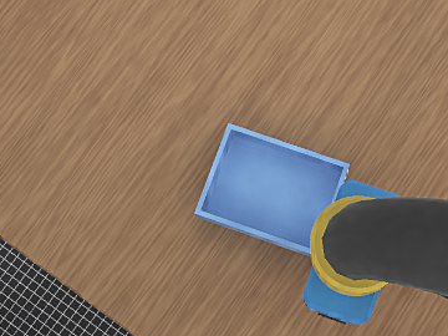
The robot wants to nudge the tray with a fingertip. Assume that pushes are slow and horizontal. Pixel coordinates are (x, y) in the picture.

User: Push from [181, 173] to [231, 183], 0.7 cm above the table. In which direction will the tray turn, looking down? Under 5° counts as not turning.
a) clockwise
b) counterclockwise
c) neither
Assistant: c
